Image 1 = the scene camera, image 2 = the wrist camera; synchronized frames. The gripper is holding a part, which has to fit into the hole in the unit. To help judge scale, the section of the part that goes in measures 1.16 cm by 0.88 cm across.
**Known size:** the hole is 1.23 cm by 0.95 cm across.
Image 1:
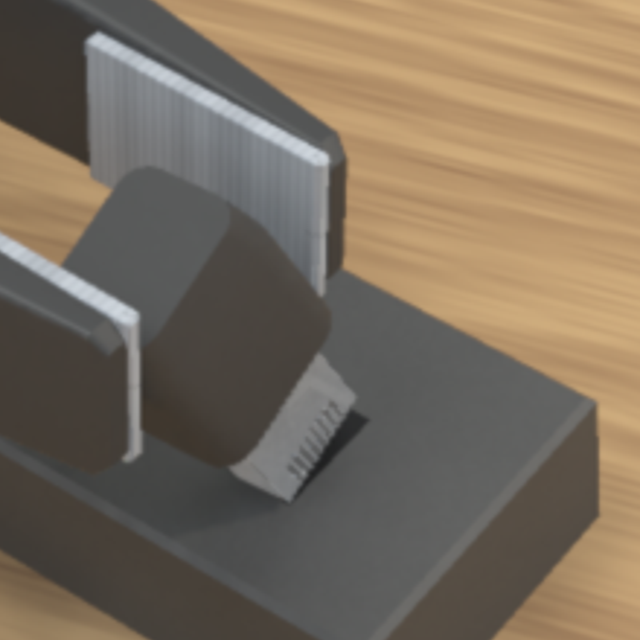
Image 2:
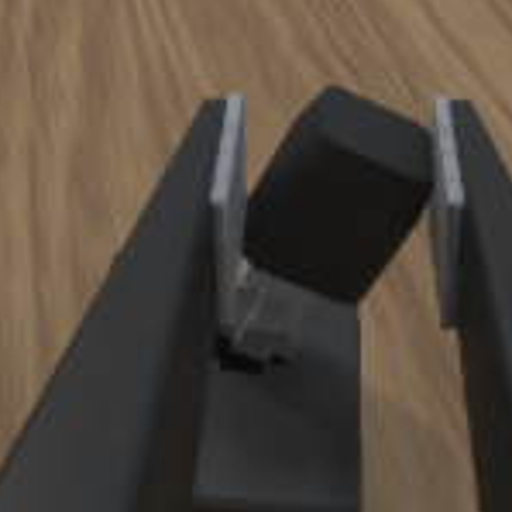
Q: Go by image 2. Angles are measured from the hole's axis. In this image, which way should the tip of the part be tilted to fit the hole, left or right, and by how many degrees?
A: Right, 21 degrees
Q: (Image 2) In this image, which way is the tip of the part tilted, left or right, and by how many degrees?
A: Left, 21 degrees
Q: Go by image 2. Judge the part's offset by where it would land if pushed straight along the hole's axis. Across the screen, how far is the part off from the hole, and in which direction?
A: 0.9 mm to the right
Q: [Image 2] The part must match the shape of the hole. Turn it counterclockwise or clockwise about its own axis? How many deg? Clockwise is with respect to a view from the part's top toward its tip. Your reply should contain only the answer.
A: 0°
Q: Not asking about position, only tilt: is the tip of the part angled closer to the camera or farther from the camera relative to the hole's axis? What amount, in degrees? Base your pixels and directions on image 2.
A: Farther, 6°
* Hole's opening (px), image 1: [299, 444]
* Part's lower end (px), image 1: [296, 437]
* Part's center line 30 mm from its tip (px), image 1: [167, 291]
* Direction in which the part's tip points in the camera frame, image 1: [0.31, 0.49, 0.81]
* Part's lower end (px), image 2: [252, 328]
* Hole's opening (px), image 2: [243, 344]
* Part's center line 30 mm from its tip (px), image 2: [355, 171]
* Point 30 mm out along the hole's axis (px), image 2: [263, 153]
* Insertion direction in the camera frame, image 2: [-0.12, 0.84, 0.53]
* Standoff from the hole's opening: 2.4 mm
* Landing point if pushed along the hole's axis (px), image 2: [250, 342]
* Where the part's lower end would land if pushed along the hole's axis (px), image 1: [298, 453]
